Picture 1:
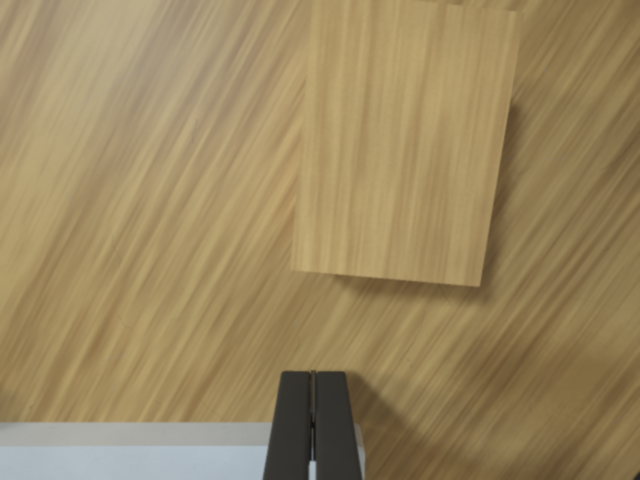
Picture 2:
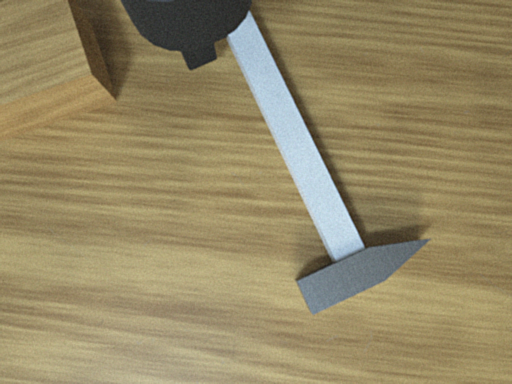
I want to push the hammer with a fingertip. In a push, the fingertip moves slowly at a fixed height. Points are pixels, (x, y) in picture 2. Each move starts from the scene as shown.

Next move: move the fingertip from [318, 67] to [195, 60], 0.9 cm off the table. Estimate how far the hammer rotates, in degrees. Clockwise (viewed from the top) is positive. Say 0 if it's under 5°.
-20

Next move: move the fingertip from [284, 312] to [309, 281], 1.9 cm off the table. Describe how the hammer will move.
It slides along with almost no turn.

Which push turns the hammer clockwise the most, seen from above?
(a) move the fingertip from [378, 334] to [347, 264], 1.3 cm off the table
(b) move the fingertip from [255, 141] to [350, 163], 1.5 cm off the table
(b)

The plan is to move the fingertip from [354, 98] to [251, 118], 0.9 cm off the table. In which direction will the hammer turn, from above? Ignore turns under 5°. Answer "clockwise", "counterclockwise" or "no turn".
counterclockwise

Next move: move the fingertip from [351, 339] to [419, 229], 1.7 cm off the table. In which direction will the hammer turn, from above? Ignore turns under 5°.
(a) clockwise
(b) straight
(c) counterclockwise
c

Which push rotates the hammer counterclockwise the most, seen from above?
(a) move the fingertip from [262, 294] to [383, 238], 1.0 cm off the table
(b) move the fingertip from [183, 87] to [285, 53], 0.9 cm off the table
(a)

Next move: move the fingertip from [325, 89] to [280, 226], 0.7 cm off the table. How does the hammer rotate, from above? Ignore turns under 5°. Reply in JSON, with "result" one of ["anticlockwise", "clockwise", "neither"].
{"result": "anticlockwise"}
